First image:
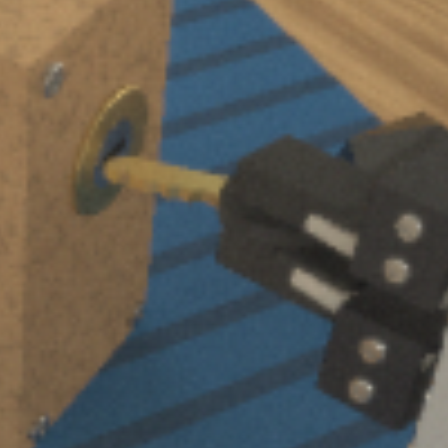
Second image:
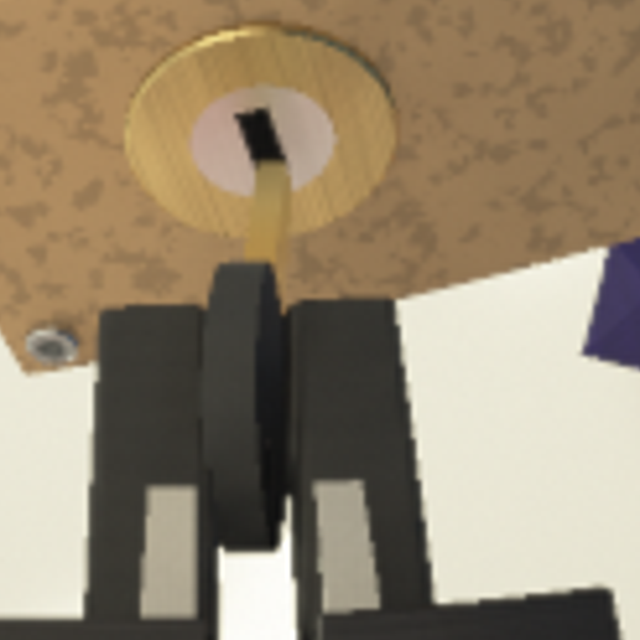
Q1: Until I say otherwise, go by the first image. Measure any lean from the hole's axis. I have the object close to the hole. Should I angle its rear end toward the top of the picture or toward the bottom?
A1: Bottom

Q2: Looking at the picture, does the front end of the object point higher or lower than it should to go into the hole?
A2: lower

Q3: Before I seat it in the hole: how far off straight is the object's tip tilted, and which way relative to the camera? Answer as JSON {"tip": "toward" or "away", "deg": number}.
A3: {"tip": "toward", "deg": 5}

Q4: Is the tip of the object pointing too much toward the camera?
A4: Yes

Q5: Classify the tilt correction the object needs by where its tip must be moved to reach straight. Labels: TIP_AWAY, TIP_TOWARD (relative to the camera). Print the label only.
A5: TIP_AWAY

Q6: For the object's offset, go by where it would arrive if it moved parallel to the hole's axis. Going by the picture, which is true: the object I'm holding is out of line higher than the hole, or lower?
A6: lower

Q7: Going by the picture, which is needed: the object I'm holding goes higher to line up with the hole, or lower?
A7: higher

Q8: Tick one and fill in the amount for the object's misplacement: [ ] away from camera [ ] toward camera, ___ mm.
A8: Toward camera, 2.8 mm

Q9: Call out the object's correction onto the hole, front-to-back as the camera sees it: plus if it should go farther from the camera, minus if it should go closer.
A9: +2.8 mm

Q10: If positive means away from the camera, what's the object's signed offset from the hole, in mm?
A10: -2.8 mm
